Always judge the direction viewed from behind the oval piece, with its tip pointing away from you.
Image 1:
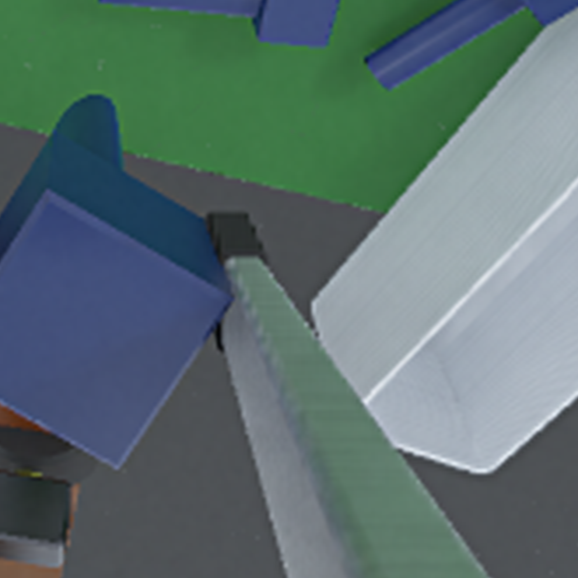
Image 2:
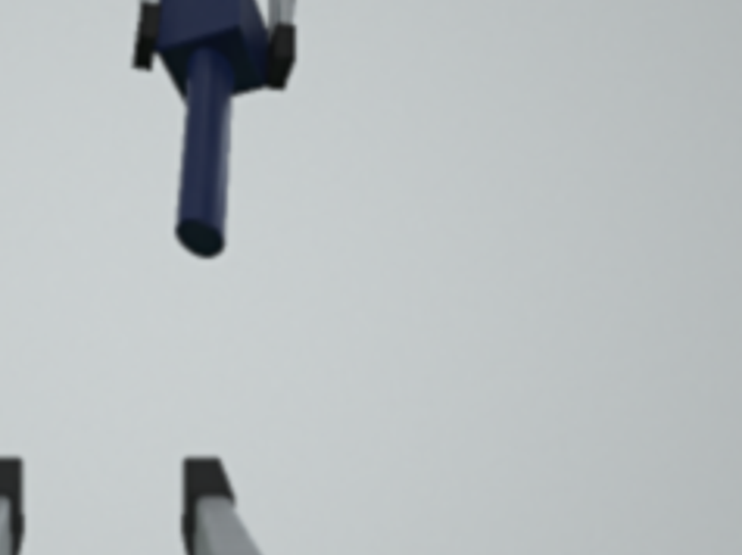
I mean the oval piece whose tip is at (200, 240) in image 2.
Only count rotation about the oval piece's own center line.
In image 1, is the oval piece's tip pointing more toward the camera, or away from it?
Away

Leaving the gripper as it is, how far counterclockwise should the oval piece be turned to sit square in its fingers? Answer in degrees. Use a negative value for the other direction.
32

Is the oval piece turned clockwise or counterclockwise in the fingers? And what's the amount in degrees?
Clockwise, 32 degrees
